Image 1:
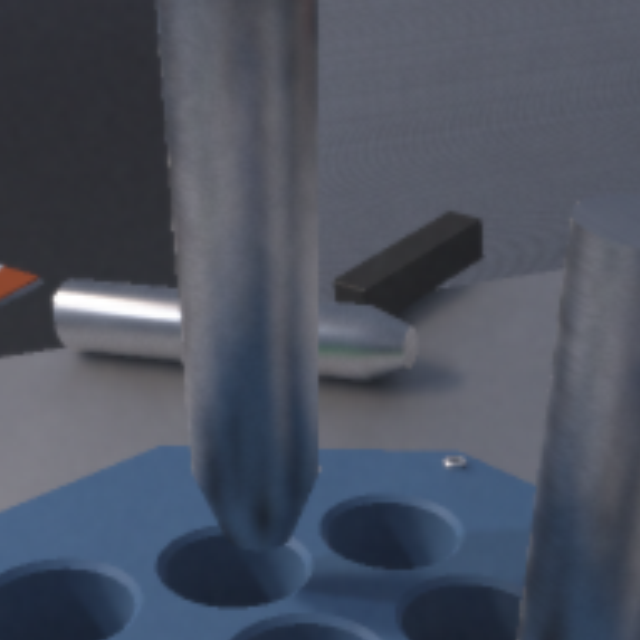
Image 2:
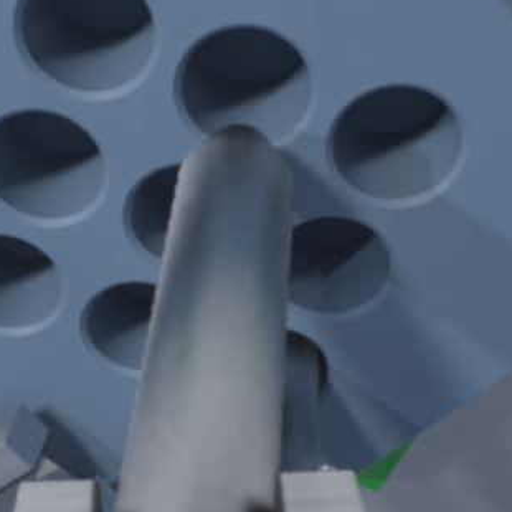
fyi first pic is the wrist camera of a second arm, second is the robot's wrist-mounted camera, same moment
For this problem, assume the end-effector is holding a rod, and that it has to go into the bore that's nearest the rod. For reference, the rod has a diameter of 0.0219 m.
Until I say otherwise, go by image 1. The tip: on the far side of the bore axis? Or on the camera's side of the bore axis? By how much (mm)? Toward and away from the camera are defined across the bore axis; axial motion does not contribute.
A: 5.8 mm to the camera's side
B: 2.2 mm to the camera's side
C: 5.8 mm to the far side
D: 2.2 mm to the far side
A
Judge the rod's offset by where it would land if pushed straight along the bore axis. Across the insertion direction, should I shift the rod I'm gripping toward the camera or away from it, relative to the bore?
I should shift it away from the camera.
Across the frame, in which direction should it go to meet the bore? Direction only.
left
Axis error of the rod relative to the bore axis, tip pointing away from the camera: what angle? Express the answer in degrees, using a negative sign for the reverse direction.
1
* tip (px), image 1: (258, 531)
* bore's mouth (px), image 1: (235, 564)
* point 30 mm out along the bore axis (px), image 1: (229, 418)
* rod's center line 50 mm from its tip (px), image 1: (247, 259)
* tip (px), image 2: (239, 151)
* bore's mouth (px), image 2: (245, 92)
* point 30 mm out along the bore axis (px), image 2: (238, 170)
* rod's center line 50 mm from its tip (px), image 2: (220, 307)
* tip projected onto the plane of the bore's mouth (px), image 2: (242, 124)
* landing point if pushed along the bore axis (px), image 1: (259, 580)
